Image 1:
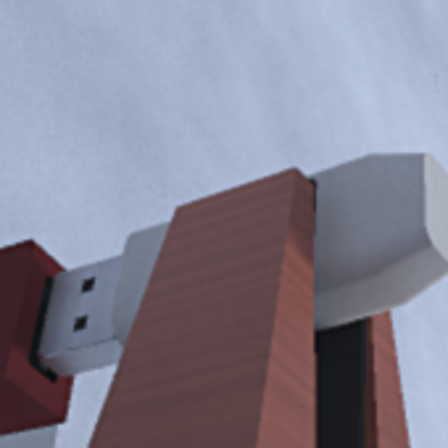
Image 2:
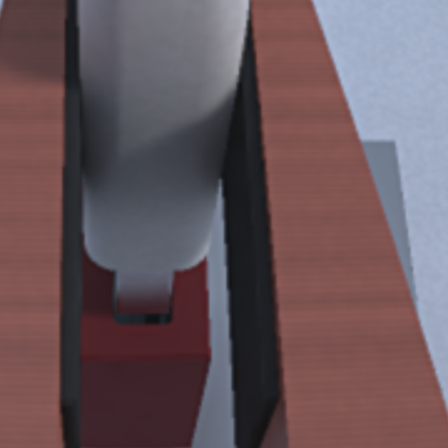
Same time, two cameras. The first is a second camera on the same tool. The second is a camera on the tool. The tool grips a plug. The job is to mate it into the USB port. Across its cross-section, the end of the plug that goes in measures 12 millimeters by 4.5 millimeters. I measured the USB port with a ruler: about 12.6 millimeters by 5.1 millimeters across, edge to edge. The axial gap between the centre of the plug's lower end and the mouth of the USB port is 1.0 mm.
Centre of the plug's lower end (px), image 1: (57, 325)
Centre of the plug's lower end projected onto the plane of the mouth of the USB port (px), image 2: (141, 256)
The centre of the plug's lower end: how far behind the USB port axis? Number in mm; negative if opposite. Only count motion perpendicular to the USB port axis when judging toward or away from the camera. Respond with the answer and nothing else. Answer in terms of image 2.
+0.2
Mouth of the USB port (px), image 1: (50, 328)
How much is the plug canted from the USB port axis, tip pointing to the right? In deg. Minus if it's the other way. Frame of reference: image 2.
0
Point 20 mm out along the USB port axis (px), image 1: (195, 289)
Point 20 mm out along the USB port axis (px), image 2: (150, 140)
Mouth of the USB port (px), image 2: (142, 258)
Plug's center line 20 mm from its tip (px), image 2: (149, 132)
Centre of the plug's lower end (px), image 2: (141, 251)
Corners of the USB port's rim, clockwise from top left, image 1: (46, 273), (73, 296), (55, 385), (26, 363)
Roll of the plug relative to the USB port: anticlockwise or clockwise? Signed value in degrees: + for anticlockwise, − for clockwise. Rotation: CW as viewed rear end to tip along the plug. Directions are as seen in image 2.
0
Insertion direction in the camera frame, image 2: [0.00, 0.59, 0.81]
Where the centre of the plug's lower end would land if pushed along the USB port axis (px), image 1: (50, 327)
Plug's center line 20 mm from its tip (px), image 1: (202, 285)
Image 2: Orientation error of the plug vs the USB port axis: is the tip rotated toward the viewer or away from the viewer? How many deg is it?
0 degrees
